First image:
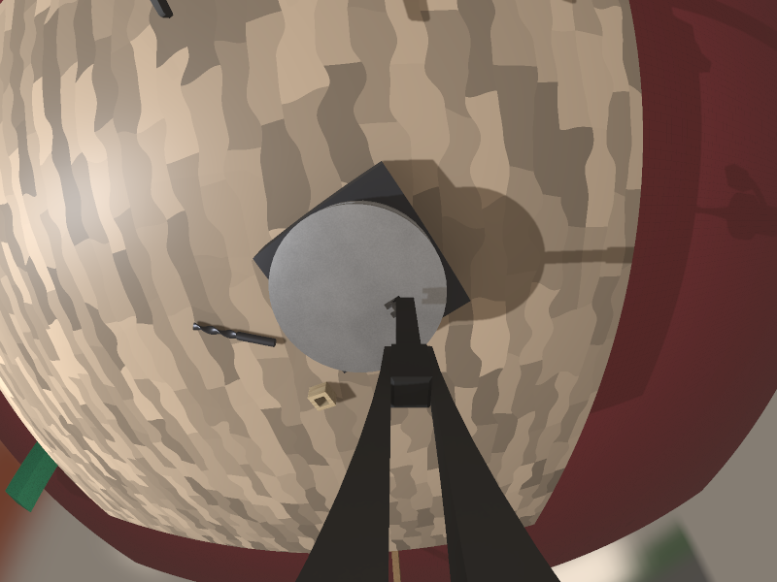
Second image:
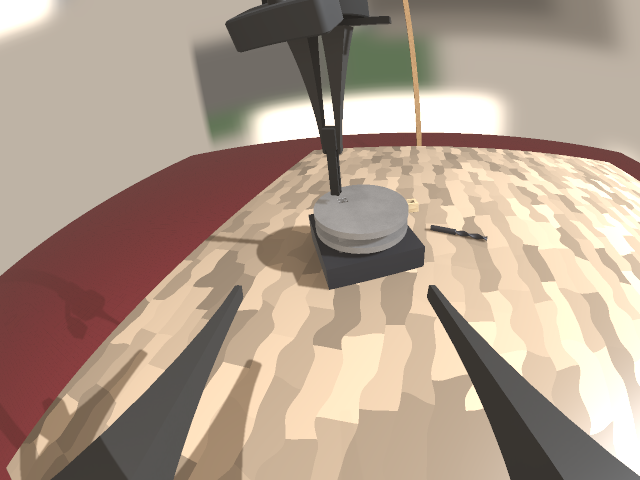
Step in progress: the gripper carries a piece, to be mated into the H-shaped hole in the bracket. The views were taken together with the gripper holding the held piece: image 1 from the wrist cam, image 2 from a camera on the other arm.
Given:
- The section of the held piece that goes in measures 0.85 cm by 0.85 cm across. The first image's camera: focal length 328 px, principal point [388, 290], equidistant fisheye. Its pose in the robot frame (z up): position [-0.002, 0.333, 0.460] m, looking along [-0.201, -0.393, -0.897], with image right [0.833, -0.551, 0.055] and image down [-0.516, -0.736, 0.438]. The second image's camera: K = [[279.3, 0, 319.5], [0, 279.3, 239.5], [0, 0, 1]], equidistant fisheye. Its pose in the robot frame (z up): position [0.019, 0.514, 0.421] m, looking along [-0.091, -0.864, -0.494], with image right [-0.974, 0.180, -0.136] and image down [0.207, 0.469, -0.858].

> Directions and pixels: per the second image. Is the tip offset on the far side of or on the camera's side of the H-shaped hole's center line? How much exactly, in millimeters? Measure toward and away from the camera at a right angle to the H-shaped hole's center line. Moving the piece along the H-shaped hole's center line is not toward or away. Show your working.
The second image: tip at [336, 193], H-shaped hole at [342, 200]
The first image: tip at [404, 305], H-shaped hole at [396, 307]
Let g be the gap along the axis, d the offset away from the second image's camera, and s the offset to the right in the second image
s ≈ -5.5 mm
In the second image it looks 6.9 mm out along the axis: 0.87 g + 0.49 d + 0.01 s = 6.9
In the first image it looks -0.9 mm out along the axis: 0.39 g + 0.87 d + 0.31 s = -0.9
Solving: g = 10.0 mm, d = -3.6 mm
Final answer: camera's side, 3.6 mm
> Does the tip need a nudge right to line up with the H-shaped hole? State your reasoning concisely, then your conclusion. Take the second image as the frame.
Tip at [336, 193], H-shaped hole at [342, 200]
Gap along the axis ≈ 10.0 mm
Pushed straight in, it lands at [337, 202]
Its miss has a component of 5.5 px left
Scale that way ≈ 1.0 px/mm
Offset = 5.5 / 1.0 = 5.5 mm
Final answer: yes
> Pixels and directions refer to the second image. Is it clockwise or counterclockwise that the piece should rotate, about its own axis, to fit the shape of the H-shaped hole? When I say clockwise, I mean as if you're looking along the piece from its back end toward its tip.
counterclockwise
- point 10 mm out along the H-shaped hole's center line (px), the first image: [396, 315]
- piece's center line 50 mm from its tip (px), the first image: [408, 362]
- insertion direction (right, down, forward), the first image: [0.01, -0.34, 0.94]
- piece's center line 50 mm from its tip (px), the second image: [331, 145]
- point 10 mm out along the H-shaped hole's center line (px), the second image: [341, 191]
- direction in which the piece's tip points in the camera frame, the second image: [0.11, 0.80, 0.59]
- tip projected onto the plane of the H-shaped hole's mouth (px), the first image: [404, 297]
